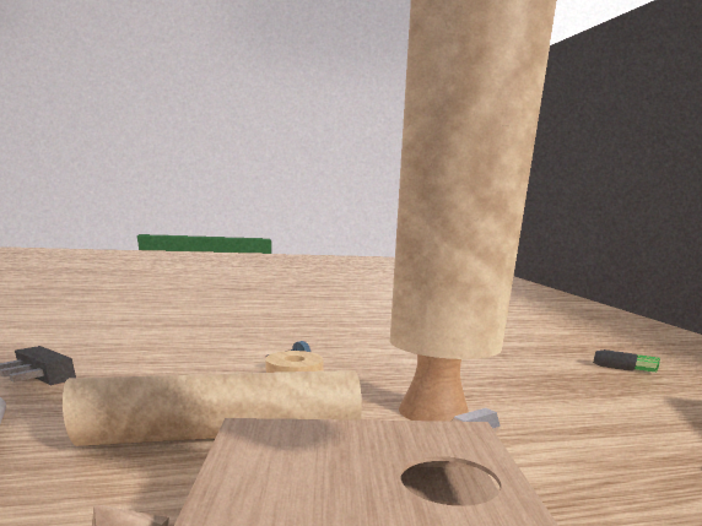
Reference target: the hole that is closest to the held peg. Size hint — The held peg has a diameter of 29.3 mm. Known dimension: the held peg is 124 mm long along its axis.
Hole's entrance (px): (450, 479)
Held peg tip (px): (445, 343)
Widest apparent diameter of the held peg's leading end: 112 px
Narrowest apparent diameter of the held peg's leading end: 26 px
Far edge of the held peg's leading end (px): (447, 332)
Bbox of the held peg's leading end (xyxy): [389, 331, 501, 359]
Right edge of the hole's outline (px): (501, 485)
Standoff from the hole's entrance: 39.3 mm
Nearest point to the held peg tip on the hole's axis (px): (467, 347)
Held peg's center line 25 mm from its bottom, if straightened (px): (456, 241)
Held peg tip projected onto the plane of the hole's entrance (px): (431, 474)
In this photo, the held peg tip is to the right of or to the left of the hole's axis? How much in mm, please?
5.8 mm left
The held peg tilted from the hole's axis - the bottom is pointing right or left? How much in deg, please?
0°
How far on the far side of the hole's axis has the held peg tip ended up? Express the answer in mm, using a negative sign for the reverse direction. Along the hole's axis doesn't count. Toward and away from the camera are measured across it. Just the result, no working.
1.3
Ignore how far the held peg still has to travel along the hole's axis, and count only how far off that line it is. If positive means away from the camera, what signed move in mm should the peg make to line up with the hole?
-1.3 mm
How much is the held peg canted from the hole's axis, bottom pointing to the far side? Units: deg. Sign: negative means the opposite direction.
-1
